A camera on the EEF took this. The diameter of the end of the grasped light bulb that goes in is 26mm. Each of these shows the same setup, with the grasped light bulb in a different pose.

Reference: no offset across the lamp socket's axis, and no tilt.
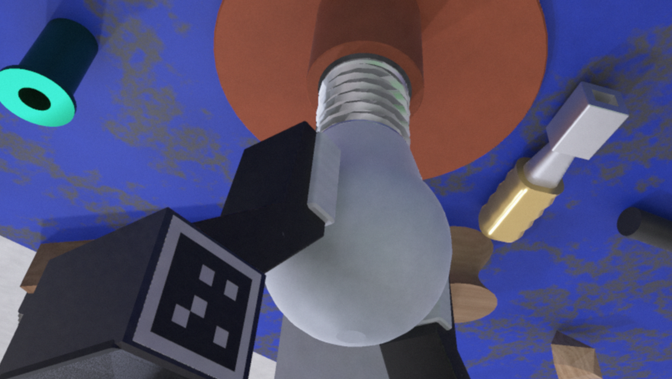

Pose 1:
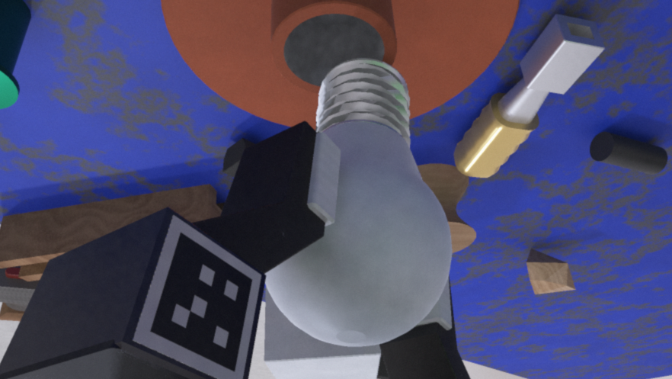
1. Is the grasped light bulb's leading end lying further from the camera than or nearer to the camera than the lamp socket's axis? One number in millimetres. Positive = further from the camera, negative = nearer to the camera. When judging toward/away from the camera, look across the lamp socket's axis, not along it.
12.7

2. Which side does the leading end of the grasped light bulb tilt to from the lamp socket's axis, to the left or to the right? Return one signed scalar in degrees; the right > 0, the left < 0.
6

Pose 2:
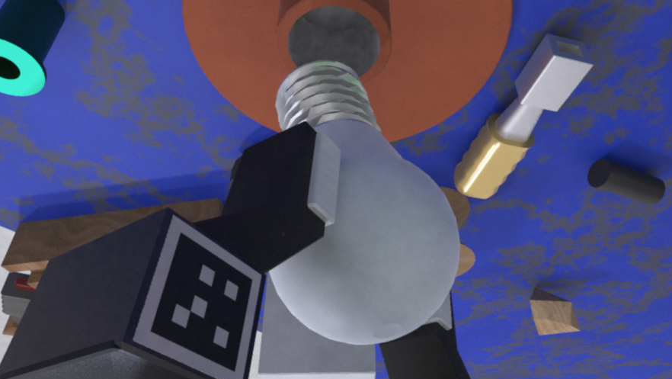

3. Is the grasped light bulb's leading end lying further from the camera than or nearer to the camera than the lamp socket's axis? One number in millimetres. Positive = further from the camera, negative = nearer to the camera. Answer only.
6.3

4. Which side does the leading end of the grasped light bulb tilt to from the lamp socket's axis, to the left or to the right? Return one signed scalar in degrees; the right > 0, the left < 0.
-12
